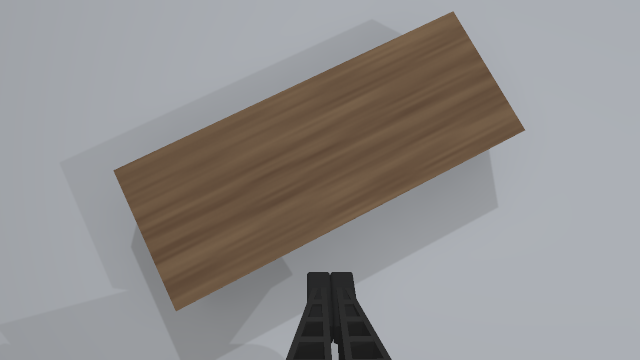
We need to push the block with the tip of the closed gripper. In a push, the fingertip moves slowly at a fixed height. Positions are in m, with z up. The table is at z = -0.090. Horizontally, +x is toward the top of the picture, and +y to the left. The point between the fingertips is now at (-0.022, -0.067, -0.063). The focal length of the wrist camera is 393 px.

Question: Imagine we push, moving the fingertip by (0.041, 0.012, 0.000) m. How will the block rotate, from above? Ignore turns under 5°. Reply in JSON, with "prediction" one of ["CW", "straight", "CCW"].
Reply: {"prediction": "CW"}

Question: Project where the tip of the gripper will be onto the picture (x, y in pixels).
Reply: (300, 180)

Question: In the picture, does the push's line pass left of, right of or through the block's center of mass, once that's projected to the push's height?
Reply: Left of it

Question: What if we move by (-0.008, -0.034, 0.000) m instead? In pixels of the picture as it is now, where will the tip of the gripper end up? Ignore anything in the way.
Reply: (414, 300)

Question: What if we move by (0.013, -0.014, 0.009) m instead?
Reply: (365, 248)

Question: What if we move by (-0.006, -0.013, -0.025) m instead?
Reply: (353, 288)

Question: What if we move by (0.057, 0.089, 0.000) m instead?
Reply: (118, 141)

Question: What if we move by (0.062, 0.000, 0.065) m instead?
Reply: (343, 65)
